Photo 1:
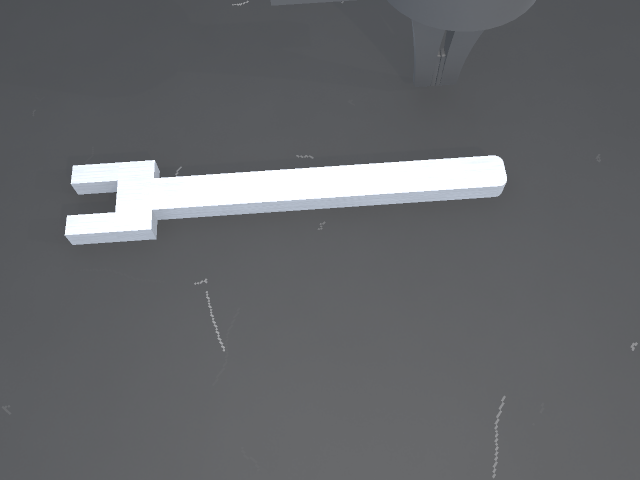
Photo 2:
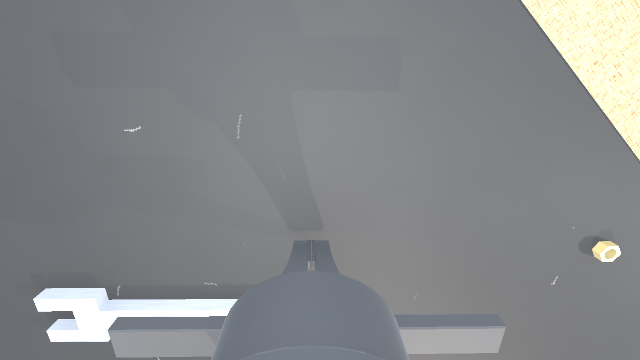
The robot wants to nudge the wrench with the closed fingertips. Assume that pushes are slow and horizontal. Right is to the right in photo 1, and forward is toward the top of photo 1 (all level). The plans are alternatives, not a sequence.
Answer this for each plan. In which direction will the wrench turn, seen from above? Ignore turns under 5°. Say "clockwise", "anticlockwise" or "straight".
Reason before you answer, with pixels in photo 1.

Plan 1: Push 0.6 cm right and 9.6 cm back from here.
Center of mass: (268, 191)
Path: (434, 82) to (474, 302)
Looking along the push, its line passes 6.9 cm left of the center of mass.
Pushing on the left turns it clockwise.
Answer: clockwise

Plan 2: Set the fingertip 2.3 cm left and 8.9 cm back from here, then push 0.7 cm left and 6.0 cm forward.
Center of mass: (268, 191)
Path: (387, 285) to (361, 143)
Looking along the push, its line passes 3.8 cm right of the center of mass.
Pushing on the right turns it counterclockwise.
Answer: anticlockwise
